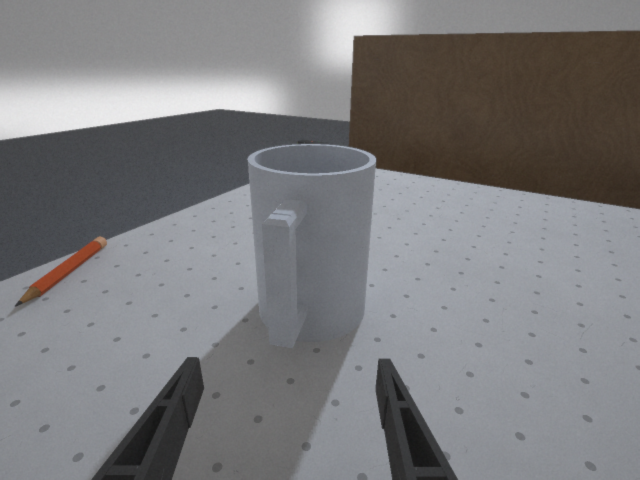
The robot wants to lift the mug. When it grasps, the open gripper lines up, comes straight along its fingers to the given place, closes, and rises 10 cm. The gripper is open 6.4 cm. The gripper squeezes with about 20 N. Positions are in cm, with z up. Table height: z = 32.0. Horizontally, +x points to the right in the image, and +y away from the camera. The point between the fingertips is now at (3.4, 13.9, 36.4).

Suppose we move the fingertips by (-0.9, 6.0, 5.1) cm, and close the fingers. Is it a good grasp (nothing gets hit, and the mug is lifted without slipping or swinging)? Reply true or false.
false

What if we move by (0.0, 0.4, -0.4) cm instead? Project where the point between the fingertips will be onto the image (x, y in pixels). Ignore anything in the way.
(290, 373)

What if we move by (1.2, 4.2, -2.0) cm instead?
(321, 338)

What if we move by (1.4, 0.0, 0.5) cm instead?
(327, 363)
